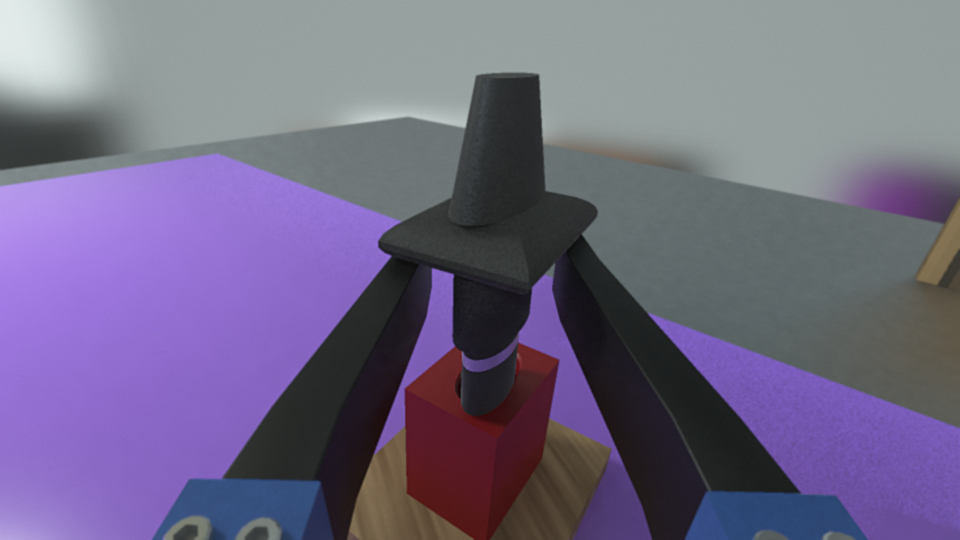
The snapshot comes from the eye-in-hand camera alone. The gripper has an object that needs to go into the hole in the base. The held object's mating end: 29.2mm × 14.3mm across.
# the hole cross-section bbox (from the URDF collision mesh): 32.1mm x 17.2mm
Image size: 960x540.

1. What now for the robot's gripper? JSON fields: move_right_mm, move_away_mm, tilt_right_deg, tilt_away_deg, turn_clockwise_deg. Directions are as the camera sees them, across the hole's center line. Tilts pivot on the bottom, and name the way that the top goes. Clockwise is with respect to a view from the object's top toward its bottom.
{"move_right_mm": -0.1, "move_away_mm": 8.5, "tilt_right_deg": 1, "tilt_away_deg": -1, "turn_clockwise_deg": 4}

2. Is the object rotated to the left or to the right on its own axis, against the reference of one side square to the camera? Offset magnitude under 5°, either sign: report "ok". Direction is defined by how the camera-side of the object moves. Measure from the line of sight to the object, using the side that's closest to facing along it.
Left

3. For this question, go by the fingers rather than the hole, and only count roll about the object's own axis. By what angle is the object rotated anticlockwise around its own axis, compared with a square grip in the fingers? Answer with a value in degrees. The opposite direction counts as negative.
-28
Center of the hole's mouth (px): [490, 373]
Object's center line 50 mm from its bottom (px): [497, 257]
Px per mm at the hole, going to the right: 2.8
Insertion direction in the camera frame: [-0.06, 0.89, 0.46]
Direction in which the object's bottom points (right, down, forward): [-0.04, 0.89, 0.45]
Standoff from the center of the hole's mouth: 0.3 mm
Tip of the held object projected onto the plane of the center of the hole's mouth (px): [488, 389]
